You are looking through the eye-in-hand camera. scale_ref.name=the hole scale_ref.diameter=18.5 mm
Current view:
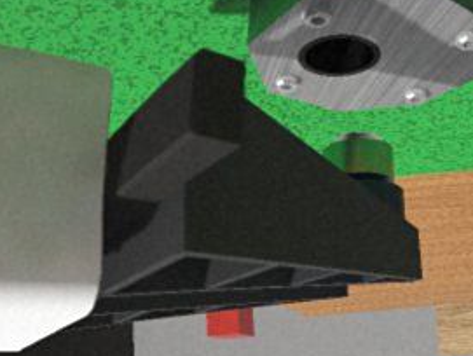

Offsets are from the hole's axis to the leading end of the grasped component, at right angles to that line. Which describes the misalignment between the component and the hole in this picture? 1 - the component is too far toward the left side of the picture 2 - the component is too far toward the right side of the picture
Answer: 2
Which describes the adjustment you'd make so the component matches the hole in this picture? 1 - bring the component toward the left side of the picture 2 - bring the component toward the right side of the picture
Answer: 1
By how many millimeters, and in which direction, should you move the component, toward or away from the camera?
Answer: 2.9 mm toward the camera
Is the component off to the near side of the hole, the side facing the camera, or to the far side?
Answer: far
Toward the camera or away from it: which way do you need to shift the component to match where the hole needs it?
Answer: Toward
